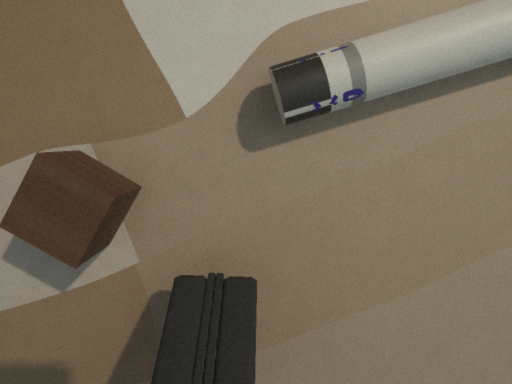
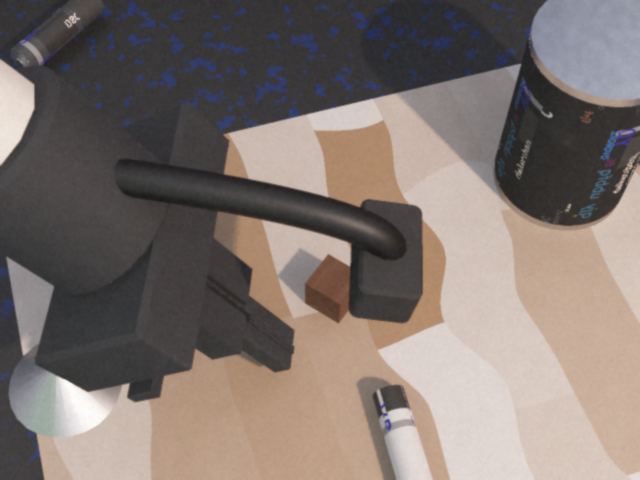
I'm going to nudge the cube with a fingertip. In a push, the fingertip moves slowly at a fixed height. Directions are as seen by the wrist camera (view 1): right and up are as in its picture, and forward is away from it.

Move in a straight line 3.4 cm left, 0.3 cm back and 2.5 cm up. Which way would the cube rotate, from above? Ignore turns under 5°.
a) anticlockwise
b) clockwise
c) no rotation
a

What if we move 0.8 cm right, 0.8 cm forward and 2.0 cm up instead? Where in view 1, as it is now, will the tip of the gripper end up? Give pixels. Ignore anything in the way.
(246, 208)

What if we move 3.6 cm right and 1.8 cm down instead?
(344, 347)
